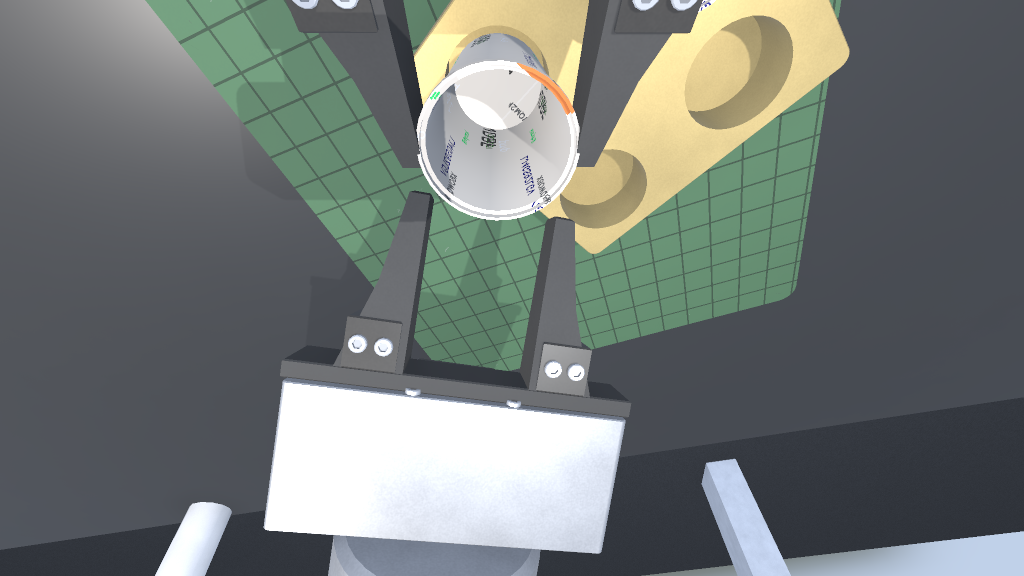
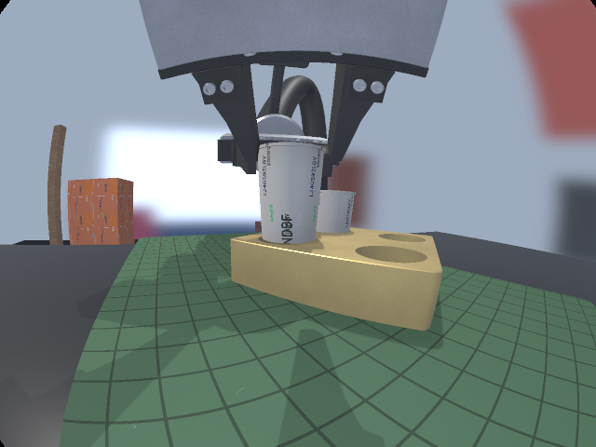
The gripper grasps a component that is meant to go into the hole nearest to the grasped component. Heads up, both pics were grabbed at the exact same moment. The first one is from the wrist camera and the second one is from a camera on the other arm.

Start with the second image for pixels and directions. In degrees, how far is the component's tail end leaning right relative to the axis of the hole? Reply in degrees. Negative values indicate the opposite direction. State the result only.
-1

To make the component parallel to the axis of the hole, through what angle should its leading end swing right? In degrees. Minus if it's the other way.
-1

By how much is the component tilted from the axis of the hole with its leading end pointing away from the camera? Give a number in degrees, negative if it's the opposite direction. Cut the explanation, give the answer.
2

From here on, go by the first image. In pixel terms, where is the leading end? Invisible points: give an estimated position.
(497, 85)

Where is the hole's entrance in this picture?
(497, 87)

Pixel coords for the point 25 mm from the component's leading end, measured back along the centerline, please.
(498, 107)

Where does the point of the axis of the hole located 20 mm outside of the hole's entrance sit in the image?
(498, 102)

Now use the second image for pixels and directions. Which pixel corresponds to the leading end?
(288, 237)

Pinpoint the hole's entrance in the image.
(288, 239)

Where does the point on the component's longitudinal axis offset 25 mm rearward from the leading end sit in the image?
(289, 202)

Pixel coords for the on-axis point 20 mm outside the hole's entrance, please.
(289, 210)

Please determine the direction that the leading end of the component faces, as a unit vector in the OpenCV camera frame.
[-0.03, 0.99, 0.15]

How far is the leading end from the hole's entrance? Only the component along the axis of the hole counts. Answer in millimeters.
0.8 mm

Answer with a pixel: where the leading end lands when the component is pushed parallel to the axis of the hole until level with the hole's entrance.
(288, 238)

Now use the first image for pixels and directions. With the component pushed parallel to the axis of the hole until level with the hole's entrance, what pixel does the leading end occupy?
(497, 85)
